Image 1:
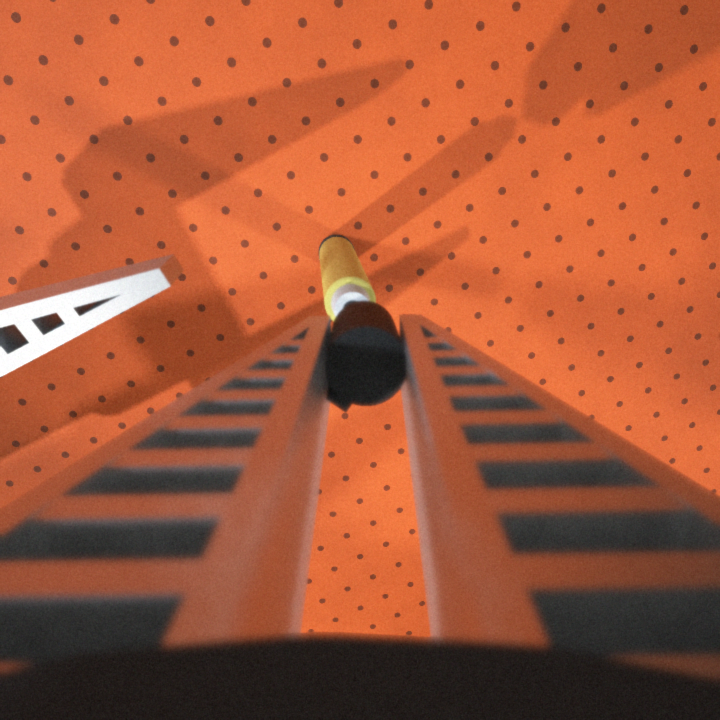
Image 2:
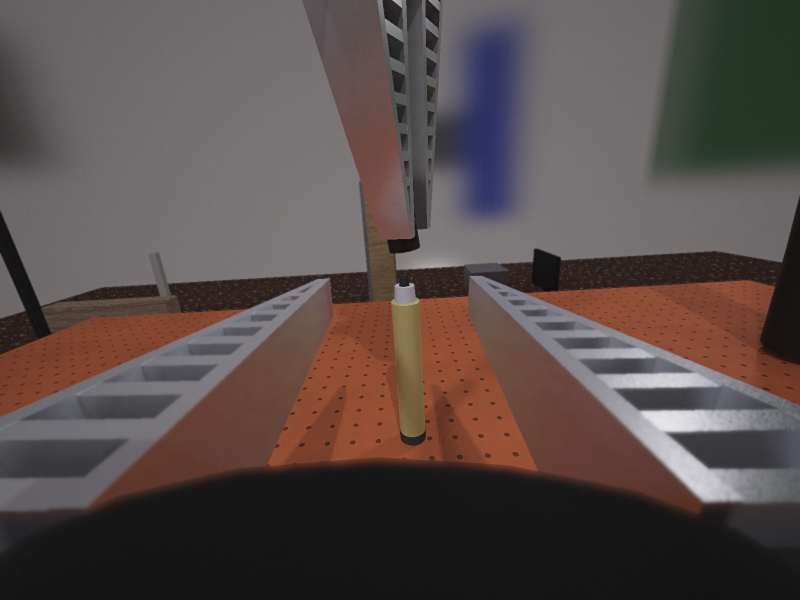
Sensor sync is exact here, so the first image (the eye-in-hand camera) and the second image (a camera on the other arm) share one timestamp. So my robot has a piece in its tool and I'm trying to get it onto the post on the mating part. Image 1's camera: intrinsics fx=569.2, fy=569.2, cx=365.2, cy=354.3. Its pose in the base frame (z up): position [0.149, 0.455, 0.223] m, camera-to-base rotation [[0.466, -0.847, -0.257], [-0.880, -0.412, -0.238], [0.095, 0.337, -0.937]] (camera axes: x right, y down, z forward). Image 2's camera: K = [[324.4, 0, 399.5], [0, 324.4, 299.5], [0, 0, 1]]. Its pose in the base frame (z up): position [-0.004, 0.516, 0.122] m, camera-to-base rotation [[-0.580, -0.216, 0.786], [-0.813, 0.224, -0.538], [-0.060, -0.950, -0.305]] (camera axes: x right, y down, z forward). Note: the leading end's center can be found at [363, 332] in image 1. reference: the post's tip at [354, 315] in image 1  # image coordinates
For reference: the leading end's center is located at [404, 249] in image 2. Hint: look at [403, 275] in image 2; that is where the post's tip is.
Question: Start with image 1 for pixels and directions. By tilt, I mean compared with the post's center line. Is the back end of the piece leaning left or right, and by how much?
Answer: Left, 3°
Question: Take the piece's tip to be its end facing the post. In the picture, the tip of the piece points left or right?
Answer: right
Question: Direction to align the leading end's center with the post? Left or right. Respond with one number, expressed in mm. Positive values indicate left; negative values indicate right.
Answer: +1.1
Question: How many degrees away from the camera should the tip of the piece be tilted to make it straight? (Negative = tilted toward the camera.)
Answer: -7°
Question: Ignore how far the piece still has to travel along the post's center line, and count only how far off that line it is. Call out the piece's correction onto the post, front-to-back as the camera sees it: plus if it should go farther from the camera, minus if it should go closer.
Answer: -1.0 mm
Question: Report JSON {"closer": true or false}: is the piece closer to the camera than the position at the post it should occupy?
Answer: {"closer": false}
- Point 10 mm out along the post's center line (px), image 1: [357, 326]
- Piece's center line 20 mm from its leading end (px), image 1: [365, 352]
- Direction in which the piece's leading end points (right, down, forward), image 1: [-0.02, -0.24, 0.97]
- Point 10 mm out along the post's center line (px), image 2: [402, 254]
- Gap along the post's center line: 12.1 mm
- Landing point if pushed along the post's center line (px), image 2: [406, 274]
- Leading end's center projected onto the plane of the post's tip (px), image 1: [359, 317]
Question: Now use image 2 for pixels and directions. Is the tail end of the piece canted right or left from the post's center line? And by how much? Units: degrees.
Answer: 7° left
